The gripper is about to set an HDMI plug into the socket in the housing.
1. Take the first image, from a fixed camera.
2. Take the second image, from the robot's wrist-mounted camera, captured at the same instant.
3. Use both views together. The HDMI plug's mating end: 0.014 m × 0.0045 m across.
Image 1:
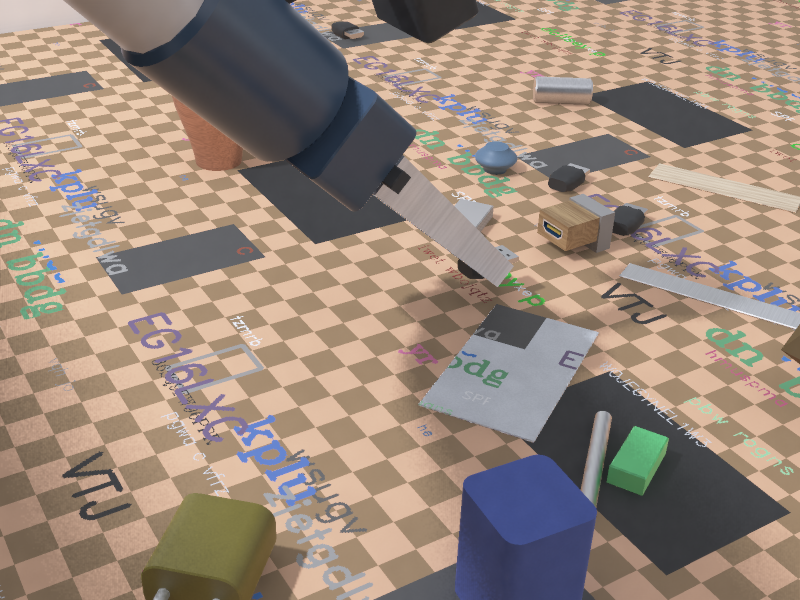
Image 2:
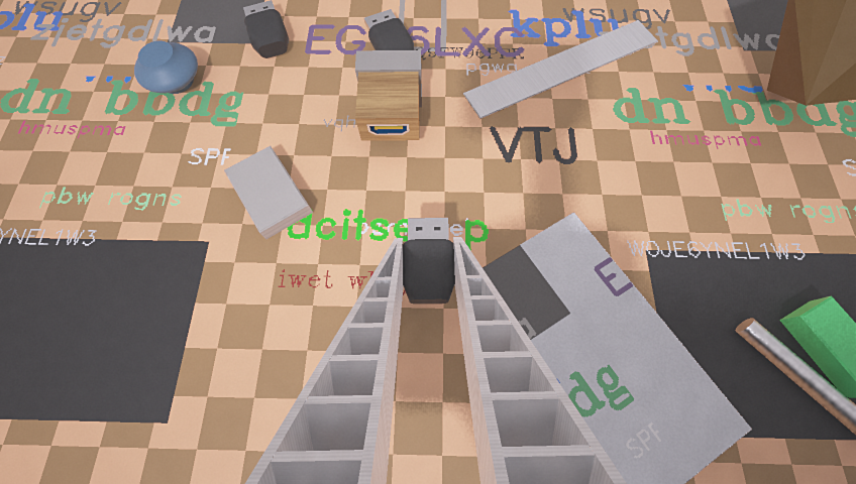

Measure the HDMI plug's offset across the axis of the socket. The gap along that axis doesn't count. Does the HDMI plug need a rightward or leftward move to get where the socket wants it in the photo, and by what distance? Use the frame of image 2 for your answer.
Leftward, 15 mm

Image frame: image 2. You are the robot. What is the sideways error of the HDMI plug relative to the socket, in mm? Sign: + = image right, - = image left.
+15 mm

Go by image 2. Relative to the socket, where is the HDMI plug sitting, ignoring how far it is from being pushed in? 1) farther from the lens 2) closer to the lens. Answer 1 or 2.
2
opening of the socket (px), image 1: (552, 230)
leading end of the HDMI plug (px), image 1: (510, 254)
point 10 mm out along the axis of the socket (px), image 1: (538, 234)
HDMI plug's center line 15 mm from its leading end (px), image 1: (487, 261)
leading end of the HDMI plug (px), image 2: (428, 219)
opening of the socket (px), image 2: (388, 129)
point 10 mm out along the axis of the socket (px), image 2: (388, 151)
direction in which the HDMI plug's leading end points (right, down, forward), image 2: [-0.01, -0.94, 0.35]
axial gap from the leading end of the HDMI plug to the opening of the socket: 41 mm
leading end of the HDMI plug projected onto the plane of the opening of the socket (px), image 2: (426, 122)
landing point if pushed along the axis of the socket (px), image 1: (571, 234)
